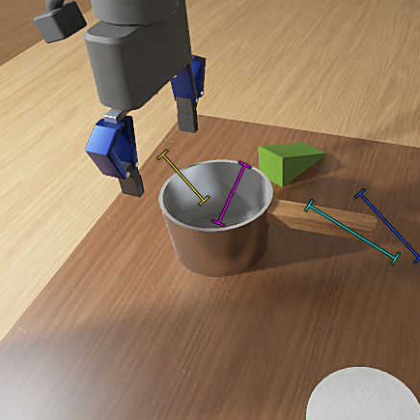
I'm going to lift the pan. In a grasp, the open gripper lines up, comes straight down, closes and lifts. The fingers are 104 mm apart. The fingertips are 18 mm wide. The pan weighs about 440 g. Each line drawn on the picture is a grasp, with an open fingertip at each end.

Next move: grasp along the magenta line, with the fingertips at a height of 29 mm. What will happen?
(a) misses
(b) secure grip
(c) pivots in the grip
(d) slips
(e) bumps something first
b
